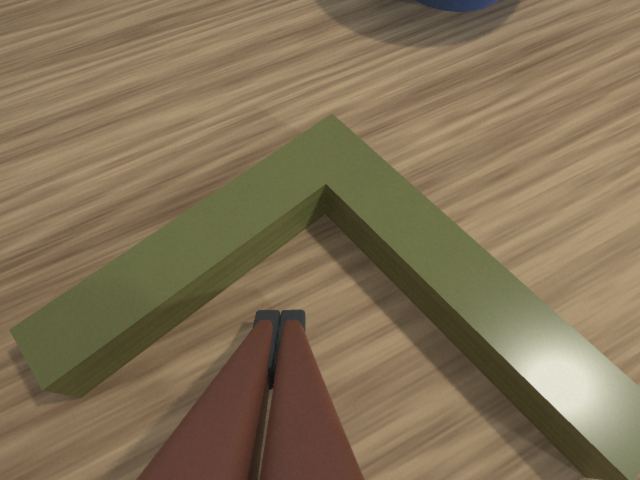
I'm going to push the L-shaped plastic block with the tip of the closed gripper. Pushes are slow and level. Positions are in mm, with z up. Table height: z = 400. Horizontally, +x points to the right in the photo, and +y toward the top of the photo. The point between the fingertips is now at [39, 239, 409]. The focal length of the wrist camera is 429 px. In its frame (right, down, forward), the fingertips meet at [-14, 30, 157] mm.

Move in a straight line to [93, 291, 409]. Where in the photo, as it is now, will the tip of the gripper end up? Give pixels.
[414, 198]

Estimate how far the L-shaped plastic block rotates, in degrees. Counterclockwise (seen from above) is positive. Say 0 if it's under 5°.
0

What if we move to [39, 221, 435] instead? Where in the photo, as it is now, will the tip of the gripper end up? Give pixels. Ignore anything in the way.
[271, 358]

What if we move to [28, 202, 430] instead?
[231, 427]

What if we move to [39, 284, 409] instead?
[285, 213]
